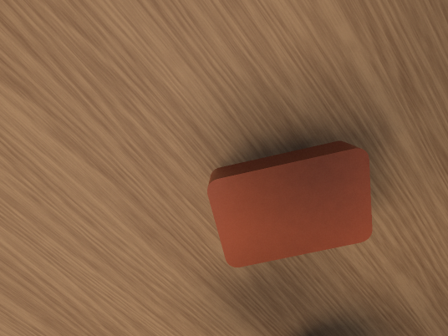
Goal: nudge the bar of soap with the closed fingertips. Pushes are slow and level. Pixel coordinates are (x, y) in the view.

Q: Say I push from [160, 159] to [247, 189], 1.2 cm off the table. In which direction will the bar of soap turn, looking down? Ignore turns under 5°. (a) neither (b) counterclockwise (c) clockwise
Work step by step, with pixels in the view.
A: In the view, it goes mostly right.
The center of mass is at [288, 204].
The push's line passes through the center of mass.
Pushing right, through the center of mass, slides it with almost no turn.
Answer: a
